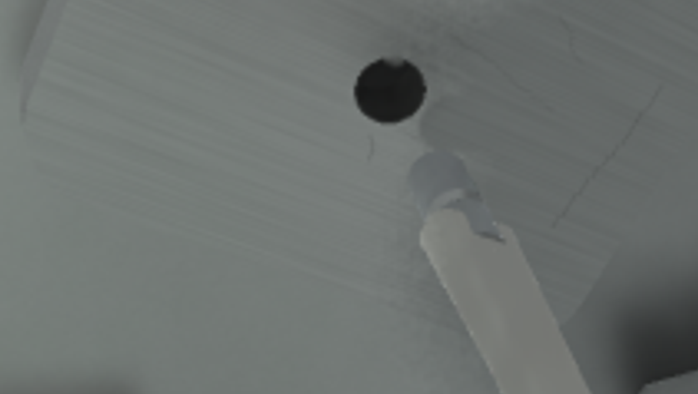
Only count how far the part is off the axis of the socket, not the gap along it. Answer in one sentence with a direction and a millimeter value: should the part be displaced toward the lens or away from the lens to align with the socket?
It should be displaced 4.7 mm toward the lens.

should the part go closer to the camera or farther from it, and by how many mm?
closer to the camera, 4.7 mm

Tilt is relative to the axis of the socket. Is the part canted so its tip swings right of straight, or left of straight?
Left

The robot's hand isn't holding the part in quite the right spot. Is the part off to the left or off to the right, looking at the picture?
It's off to the right.

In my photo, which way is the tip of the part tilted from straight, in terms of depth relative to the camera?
Toward the camera
